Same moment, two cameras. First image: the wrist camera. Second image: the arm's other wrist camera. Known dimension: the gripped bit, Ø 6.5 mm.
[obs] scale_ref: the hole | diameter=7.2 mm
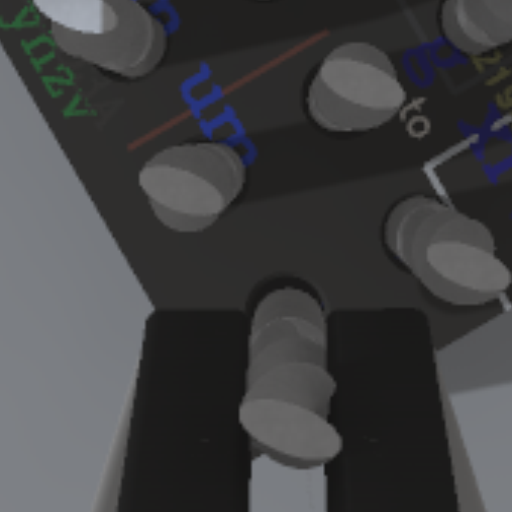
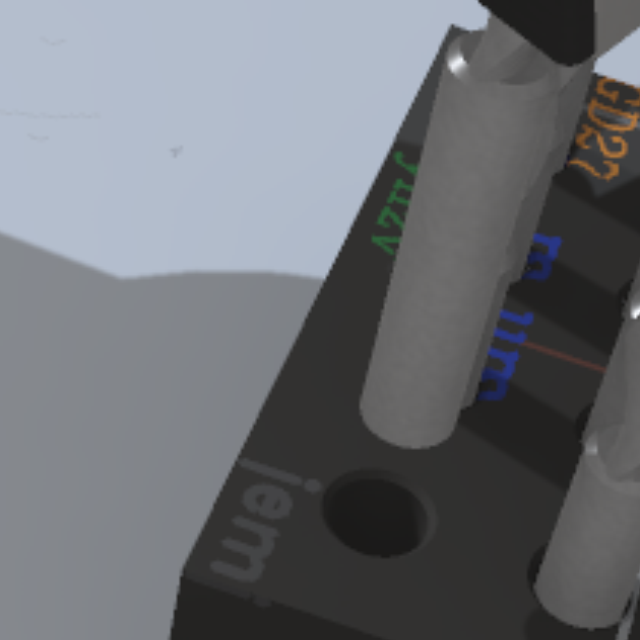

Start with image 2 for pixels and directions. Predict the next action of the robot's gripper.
It's lined up and straight, so slide it straight in.
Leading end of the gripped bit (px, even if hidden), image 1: (288,323)
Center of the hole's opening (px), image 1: (287,313)
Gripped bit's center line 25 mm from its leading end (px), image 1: (289,352)
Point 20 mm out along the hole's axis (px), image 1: (287,333)
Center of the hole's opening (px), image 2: (379,512)
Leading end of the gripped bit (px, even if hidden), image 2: (406,418)
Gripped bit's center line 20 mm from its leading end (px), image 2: (466,198)
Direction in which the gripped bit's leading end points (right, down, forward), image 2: [-0.22, 0.70, 0.68]
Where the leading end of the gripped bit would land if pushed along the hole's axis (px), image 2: (380,514)
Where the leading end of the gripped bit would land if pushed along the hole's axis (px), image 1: (288,314)
